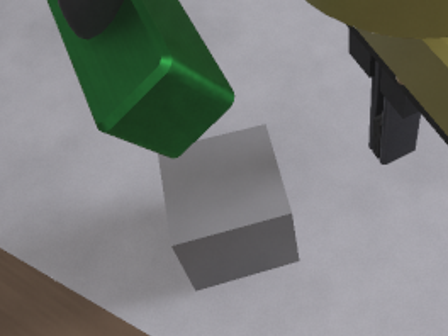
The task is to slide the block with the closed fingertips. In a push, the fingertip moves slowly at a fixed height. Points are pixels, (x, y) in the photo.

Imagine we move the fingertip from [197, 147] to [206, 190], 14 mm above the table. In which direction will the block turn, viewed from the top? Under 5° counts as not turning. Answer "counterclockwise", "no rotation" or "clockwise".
counterclockwise
